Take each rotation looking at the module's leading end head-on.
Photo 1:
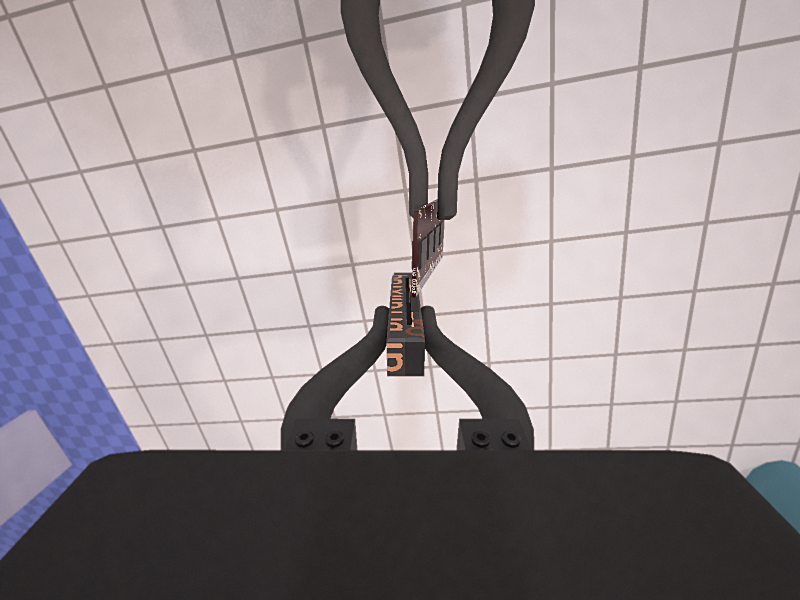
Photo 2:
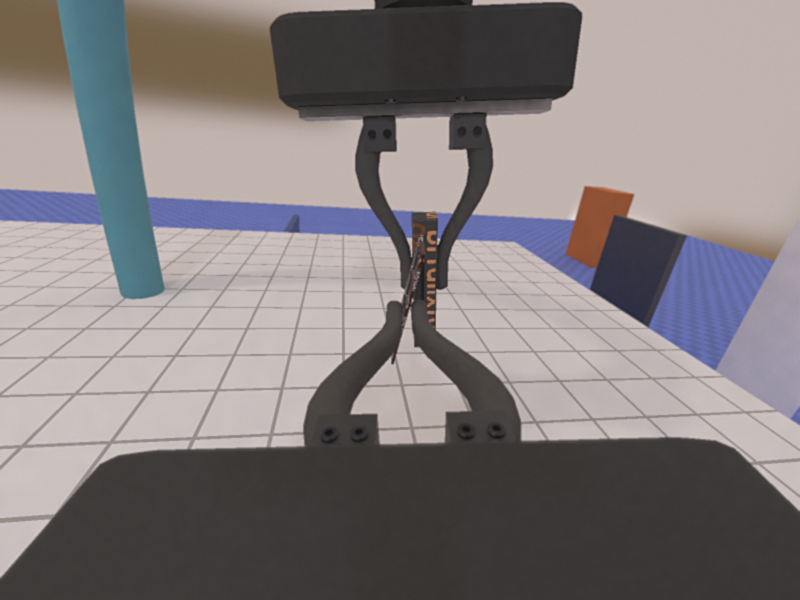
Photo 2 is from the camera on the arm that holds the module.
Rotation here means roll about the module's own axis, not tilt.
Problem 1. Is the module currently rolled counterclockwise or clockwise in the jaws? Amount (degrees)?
15° counterclockwise
